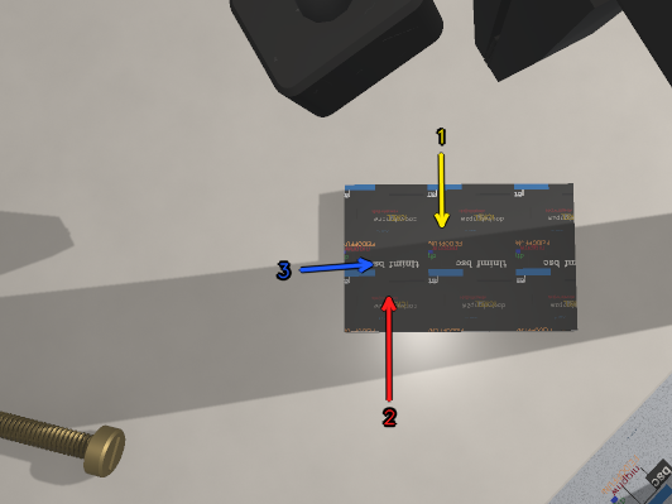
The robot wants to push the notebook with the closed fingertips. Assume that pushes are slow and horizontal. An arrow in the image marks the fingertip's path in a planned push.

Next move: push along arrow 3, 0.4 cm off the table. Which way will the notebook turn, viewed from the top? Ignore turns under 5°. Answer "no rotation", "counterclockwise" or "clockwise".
no rotation
